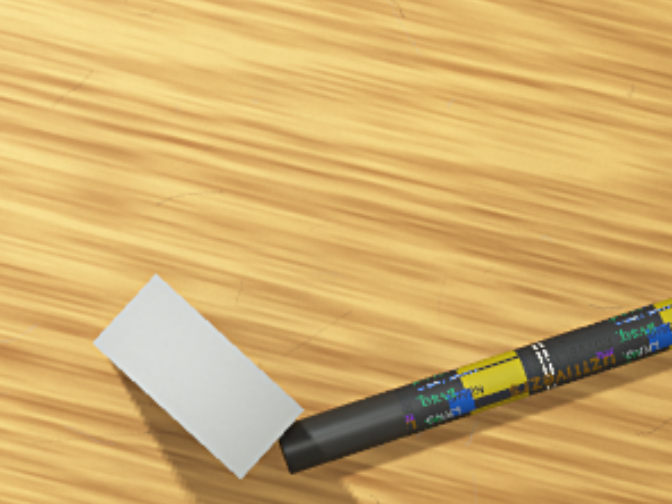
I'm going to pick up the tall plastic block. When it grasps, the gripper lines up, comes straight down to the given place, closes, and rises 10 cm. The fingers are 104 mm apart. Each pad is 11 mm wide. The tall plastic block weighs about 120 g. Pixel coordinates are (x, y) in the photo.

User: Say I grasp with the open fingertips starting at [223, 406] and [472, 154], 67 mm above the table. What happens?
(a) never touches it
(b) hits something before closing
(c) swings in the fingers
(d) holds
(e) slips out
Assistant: b
